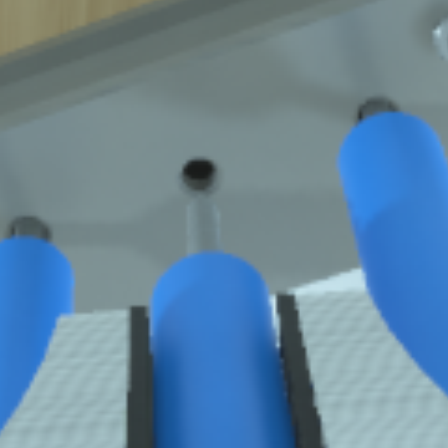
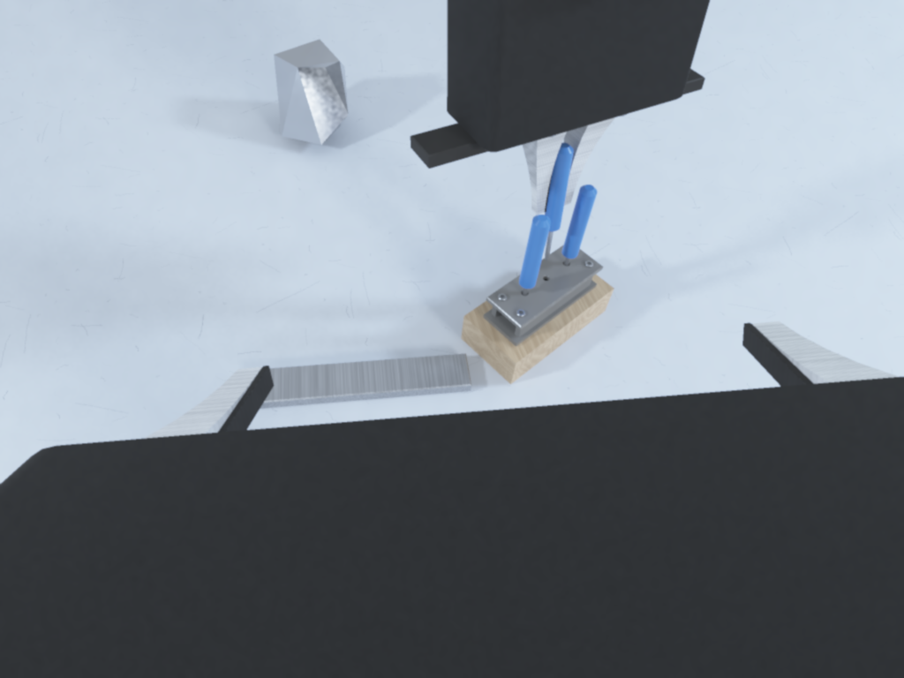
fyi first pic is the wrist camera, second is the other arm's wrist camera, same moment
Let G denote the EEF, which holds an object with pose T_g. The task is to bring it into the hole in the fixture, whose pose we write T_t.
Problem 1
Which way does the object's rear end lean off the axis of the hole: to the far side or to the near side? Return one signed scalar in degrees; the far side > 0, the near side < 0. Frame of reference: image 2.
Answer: 5
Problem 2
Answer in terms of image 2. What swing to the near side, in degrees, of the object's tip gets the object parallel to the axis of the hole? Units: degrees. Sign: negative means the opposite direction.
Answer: -5
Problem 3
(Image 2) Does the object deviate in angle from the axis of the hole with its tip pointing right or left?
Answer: Right
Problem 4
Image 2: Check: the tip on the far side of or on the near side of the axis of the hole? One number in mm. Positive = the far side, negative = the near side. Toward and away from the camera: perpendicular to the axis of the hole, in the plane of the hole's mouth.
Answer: 2
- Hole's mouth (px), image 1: [199, 176]
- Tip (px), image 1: [200, 195]
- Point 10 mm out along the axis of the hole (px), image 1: [204, 231]
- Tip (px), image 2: [546, 261]
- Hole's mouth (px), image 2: [546, 277]
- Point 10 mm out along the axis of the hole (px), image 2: [549, 264]
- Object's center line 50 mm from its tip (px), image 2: [559, 176]
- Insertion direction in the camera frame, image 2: [-0.06, 0.58, 0.82]
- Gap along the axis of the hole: 10 mm
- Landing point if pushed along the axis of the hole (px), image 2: [542, 273]
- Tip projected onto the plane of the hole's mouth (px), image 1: [195, 144]
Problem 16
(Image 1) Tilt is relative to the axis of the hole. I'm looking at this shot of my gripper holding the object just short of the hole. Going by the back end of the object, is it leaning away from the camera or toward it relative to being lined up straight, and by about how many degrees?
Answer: Toward the camera, 7°
